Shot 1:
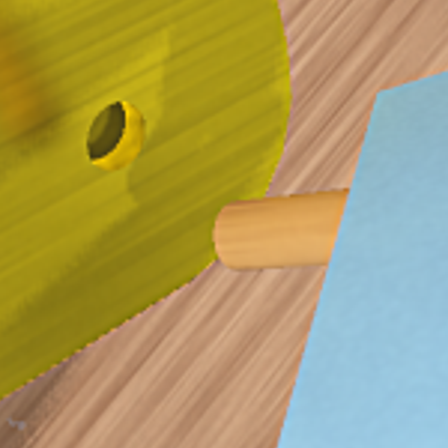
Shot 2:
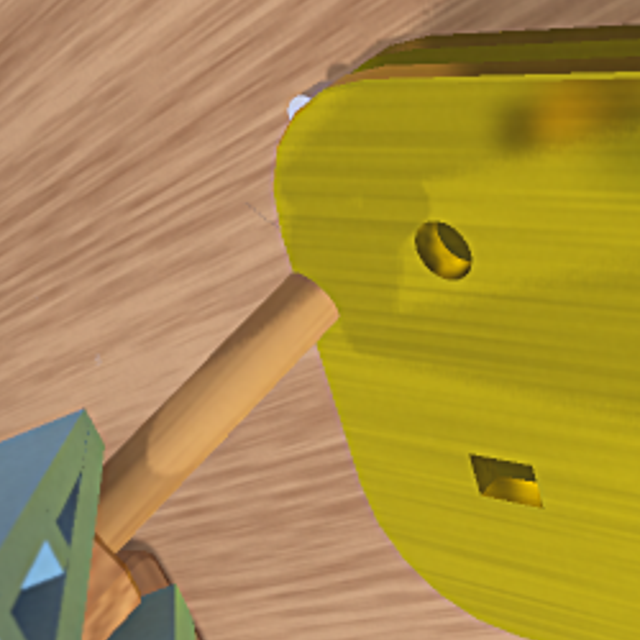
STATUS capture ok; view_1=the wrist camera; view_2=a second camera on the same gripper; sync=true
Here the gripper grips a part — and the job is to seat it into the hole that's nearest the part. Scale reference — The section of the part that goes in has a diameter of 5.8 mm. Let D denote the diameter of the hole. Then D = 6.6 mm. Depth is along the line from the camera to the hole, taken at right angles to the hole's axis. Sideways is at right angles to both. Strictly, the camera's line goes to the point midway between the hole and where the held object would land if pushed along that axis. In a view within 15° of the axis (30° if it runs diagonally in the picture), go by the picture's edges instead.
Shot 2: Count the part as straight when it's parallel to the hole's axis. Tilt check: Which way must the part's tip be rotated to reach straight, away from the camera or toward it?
The tip must be rotated 19° away from the camera.

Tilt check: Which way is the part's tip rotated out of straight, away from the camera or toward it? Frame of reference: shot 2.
The tip is rotated 19° toward the camera.

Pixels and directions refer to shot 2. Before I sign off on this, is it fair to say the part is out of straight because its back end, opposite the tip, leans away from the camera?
Yes

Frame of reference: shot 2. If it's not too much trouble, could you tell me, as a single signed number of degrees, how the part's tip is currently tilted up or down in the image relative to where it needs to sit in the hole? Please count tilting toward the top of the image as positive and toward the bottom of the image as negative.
+6°

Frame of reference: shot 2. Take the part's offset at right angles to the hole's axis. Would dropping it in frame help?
Yes

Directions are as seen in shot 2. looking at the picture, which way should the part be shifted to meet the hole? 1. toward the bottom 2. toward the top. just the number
1

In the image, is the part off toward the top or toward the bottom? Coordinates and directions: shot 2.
Top
